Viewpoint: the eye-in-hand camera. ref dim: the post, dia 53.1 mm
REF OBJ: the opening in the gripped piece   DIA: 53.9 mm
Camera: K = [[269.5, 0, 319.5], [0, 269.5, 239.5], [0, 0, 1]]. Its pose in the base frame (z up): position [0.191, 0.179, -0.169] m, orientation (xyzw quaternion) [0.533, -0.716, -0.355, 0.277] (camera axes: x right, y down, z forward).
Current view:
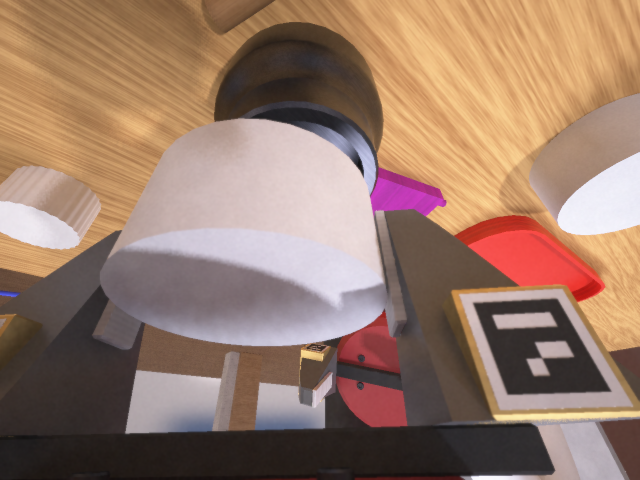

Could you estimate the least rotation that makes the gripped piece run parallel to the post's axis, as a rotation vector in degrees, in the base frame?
[0, 0, 0]
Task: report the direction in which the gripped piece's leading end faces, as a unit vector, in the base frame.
[0.00, 0.00, -1.00]
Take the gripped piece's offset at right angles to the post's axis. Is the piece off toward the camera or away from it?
toward
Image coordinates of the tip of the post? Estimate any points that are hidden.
[298, 183]
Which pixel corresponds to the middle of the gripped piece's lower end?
[268, 215]
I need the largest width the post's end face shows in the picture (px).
157 px
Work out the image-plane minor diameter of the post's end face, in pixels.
122 px
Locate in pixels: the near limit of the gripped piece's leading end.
[269, 119]
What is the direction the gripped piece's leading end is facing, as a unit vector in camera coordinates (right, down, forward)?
[-0.02, -0.80, 0.60]
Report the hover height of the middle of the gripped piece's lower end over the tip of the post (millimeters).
16.2 mm
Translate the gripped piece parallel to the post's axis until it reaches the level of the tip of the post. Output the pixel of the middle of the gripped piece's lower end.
[272, 177]
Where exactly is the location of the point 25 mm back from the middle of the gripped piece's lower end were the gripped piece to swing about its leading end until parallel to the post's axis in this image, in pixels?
[257, 294]
